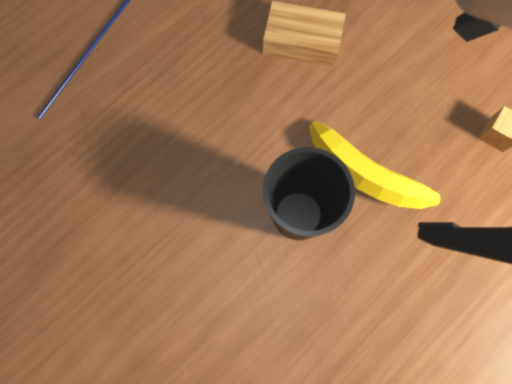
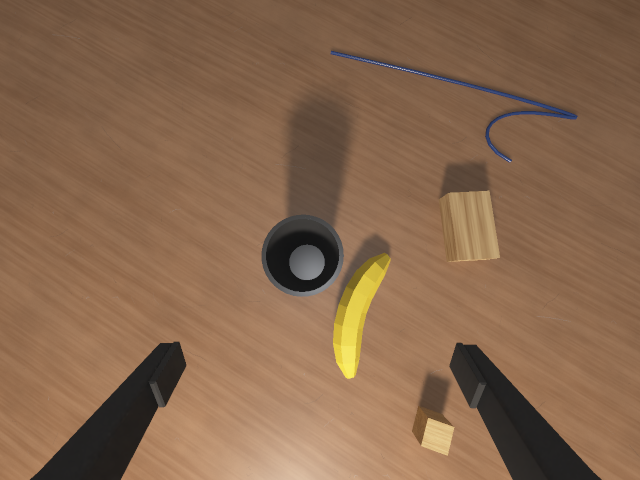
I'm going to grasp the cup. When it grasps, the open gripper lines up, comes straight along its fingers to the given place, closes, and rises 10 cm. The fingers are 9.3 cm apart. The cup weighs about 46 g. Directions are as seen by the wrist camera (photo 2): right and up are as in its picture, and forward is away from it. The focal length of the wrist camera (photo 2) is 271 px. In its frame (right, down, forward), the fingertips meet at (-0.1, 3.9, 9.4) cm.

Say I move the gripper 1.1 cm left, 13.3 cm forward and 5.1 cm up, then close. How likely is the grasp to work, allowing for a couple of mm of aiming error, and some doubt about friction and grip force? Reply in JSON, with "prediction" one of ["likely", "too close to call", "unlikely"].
{"prediction": "likely"}

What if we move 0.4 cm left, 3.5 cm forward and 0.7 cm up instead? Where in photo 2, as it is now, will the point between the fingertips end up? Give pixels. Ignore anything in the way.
(310, 307)

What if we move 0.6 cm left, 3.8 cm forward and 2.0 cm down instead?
(306, 361)
